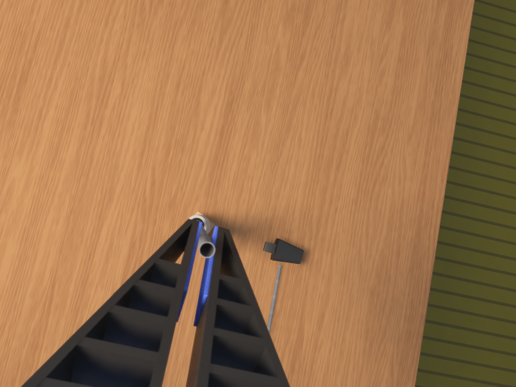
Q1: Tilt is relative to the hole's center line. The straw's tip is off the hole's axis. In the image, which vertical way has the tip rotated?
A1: Up
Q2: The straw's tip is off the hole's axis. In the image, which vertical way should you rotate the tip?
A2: Down
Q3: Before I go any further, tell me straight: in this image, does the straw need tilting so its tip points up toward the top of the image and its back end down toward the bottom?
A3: No
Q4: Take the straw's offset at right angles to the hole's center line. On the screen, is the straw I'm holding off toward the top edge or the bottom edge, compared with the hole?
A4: top
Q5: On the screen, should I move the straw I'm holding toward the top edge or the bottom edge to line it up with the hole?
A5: bottom
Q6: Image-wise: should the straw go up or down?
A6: Down
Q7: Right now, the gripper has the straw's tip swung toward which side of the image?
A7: Left
